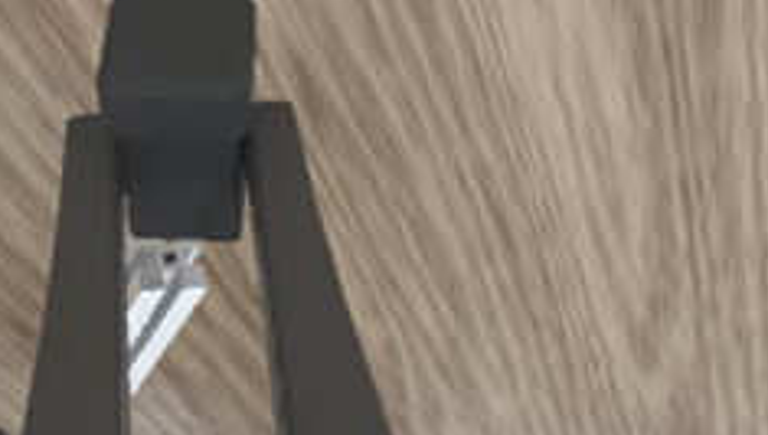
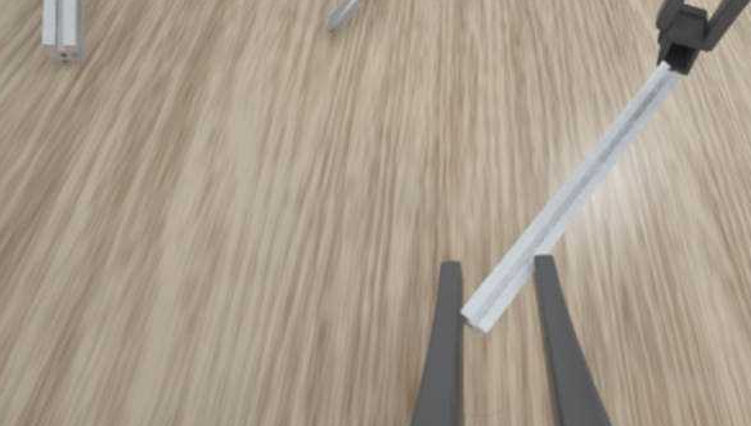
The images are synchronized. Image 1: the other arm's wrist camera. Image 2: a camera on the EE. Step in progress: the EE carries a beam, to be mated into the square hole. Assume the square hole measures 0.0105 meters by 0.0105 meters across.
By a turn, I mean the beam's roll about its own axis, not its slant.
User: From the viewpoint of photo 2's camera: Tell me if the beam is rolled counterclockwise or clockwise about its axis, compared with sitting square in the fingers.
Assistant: Clockwise

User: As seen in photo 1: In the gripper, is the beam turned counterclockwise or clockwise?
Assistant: Counterclockwise
